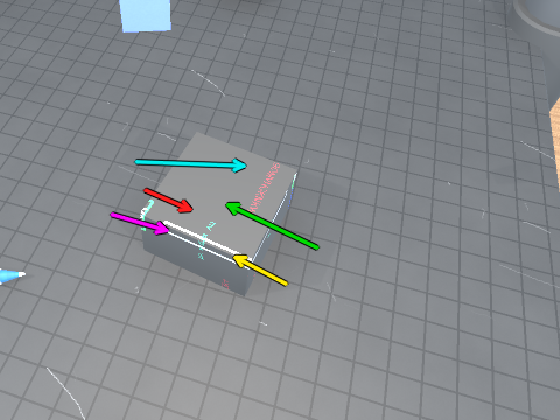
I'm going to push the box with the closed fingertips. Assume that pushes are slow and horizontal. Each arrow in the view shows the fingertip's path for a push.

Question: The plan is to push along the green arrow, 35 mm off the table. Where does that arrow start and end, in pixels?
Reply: From (317, 247) to (228, 204)

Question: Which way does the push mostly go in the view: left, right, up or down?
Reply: left

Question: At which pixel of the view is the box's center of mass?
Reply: (219, 210)

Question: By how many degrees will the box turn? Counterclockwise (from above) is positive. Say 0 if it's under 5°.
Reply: 0
